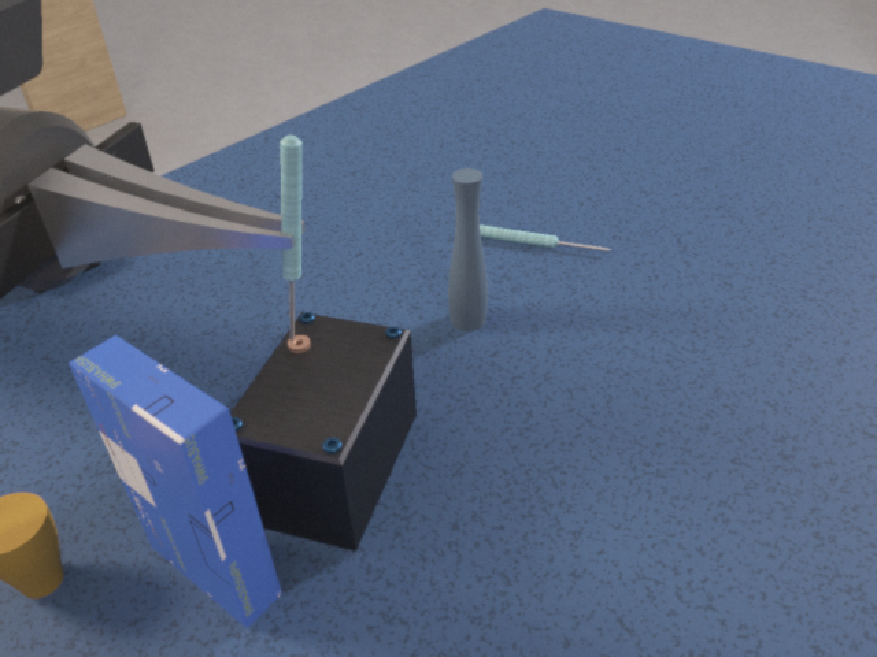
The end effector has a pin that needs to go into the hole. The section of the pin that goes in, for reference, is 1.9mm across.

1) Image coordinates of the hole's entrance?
(298, 342)
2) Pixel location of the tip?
(292, 343)
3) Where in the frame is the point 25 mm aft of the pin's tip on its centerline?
(291, 291)
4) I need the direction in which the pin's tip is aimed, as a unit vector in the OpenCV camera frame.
[-0.11, 0.79, 0.60]
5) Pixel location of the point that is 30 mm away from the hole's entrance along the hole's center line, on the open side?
(287, 280)
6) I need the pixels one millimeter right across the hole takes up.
2.6
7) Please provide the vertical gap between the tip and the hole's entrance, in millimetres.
1.1
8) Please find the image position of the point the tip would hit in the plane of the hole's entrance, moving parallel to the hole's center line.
(292, 345)
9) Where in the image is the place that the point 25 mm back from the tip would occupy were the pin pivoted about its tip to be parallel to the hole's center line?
(281, 291)
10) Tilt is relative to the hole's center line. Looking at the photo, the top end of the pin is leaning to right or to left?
right
